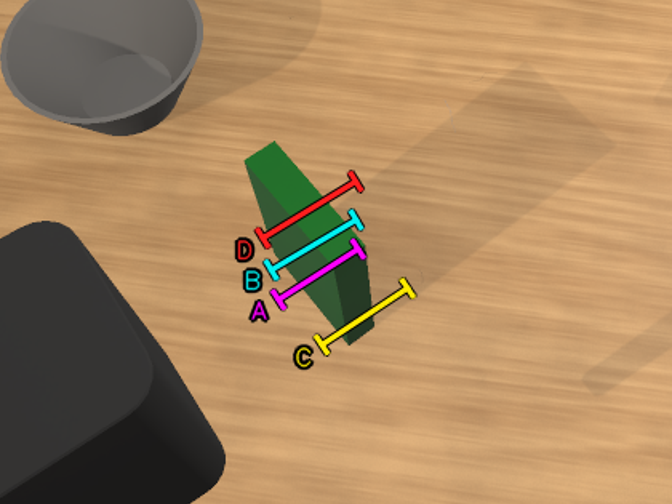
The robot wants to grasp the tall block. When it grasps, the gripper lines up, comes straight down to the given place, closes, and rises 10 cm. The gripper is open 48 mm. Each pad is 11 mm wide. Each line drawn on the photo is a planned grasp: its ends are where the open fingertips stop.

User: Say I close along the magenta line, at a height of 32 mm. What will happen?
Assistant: It's held firmly, and lifts cleanly.
